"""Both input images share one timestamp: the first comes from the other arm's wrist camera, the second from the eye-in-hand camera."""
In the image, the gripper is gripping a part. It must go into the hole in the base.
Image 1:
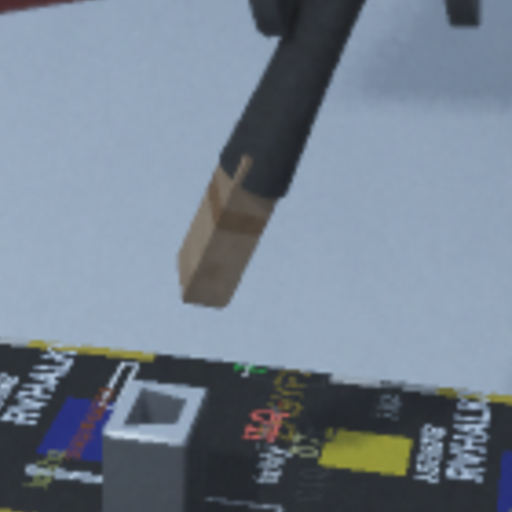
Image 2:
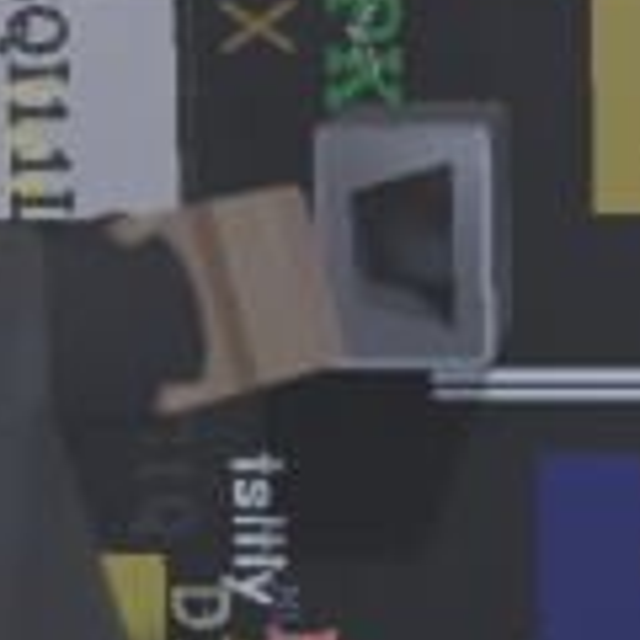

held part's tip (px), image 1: (199, 291)
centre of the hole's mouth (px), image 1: (157, 409)
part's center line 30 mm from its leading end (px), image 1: (316, 35)
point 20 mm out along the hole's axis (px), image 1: (160, 234)
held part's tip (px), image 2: (287, 282)
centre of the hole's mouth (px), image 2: (402, 246)
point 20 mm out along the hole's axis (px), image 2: (359, 296)
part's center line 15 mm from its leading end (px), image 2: (123, 323)
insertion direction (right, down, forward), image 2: [0.16, -0.06, 0.99]
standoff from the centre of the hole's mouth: 14.2 mm
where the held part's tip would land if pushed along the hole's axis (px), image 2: (323, 248)
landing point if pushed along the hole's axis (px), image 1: (195, 413)

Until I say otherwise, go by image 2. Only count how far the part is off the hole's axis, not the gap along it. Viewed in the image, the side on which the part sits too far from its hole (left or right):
Left

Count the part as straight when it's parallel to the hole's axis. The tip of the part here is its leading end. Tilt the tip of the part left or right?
Left

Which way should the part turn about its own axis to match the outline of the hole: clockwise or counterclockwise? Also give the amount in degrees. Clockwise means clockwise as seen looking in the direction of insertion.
clockwise, 16.4°

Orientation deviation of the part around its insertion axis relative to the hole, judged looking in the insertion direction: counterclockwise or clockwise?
counterclockwise
